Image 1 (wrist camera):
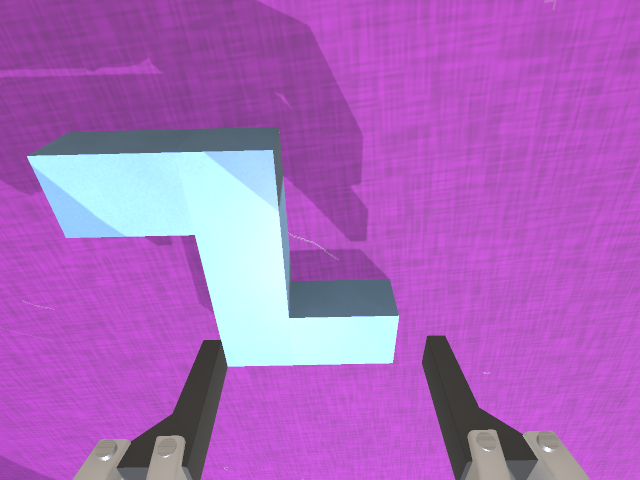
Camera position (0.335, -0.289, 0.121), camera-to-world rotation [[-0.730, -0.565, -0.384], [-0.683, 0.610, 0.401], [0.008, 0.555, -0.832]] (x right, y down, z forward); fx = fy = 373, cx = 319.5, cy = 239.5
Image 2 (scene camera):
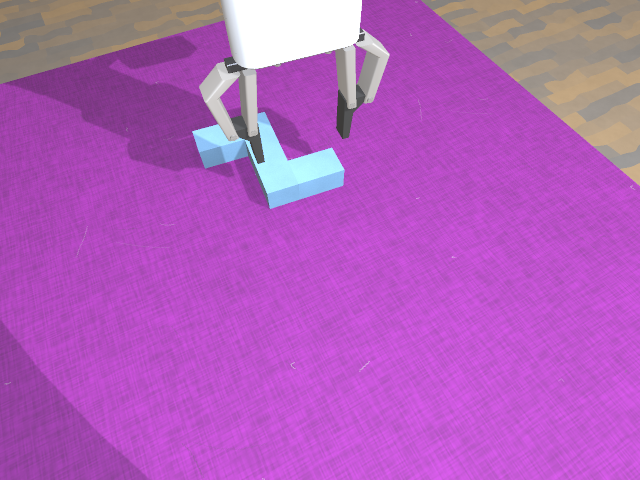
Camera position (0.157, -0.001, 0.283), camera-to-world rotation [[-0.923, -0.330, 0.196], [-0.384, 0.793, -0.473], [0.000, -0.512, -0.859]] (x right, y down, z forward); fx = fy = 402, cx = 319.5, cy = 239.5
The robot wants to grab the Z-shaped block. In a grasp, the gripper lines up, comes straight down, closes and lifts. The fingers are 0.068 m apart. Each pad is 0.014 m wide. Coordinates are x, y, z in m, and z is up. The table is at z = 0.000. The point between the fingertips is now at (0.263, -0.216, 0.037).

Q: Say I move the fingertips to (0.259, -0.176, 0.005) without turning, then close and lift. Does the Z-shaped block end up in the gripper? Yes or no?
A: No

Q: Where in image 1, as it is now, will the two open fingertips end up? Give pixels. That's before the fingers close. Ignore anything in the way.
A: (196, 344) and (344, 341)

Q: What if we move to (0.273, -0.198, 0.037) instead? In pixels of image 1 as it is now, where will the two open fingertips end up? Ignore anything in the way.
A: (172, 367) and (366, 363)

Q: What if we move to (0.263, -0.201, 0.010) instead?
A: (215, 320) and (379, 317)
